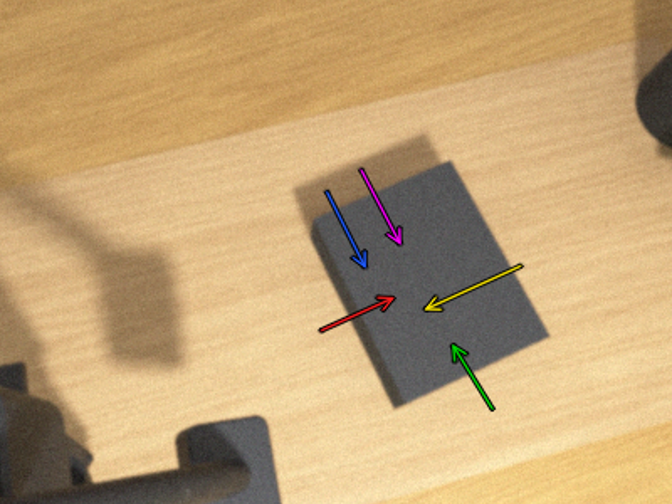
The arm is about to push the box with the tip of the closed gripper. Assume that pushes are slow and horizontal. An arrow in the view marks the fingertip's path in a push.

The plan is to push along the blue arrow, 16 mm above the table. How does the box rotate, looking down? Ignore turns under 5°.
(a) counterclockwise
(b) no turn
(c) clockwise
a
